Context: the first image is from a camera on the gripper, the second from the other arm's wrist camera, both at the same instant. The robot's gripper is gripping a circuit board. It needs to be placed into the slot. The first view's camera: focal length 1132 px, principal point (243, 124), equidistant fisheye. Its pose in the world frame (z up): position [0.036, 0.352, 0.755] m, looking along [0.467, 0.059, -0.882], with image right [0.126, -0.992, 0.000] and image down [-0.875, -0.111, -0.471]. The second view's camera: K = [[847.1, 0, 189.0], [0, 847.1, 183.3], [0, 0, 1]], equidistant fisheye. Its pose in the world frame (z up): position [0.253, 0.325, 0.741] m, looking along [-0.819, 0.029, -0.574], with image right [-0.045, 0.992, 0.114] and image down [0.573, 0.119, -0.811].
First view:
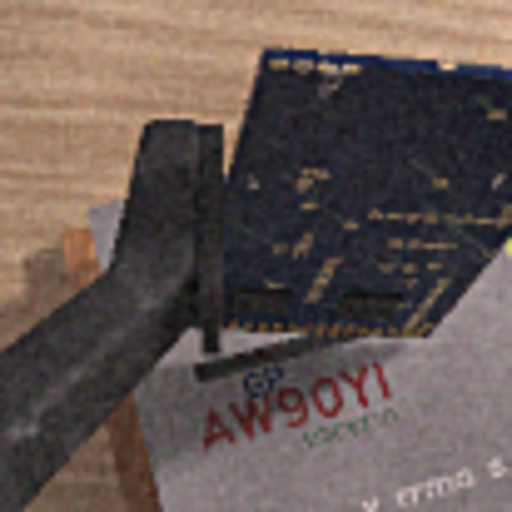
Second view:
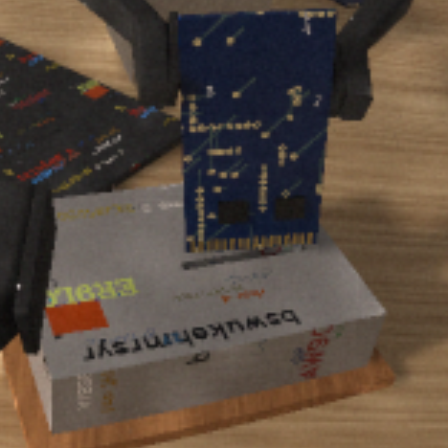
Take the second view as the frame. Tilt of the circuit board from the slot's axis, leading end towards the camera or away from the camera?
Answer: Away
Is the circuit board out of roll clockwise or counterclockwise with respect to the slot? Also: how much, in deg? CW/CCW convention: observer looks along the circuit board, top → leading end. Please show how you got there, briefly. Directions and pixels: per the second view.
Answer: Across its leading end, its midline runs from (185, 251) to (316, 242)
Matched to the slot, that would run from (189, 263) to (310, 230)
So it's rolled about 16° clockwise
=> Clockwise, 16°
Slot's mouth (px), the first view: (315, 341)
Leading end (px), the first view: (309, 329)
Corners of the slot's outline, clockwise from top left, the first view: (192, 365), (428, 299), (434, 317), (197, 383)
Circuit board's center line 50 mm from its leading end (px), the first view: (405, 157)
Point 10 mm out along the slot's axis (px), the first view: (319, 319)
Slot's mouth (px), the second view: (245, 256)
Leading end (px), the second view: (251, 246)
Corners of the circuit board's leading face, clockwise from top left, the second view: (185, 249), (315, 239), (316, 244), (186, 253)
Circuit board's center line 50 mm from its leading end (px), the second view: (256, 78)
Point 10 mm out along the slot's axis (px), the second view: (251, 226)
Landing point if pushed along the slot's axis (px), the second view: (249, 258)
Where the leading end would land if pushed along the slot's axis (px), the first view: (308, 337)
